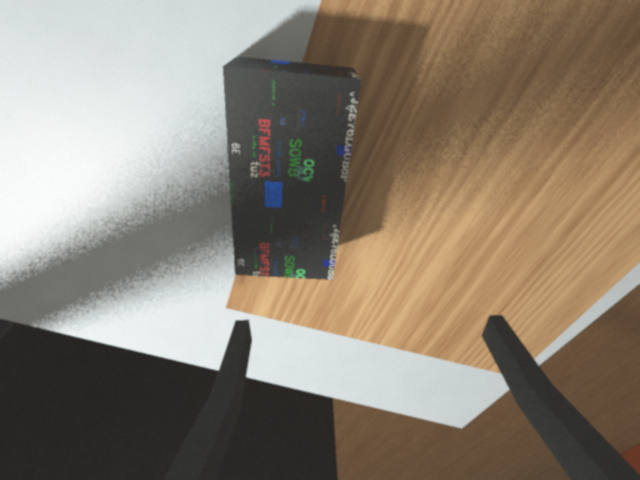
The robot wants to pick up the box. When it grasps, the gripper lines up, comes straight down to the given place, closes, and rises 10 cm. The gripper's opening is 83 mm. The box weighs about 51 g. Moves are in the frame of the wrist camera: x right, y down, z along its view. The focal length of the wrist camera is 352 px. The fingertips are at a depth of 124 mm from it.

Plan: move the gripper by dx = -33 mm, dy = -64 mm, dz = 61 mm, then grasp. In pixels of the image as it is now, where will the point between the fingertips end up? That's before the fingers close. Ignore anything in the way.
[289, 177]

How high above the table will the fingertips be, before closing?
20 mm

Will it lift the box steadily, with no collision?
Yes
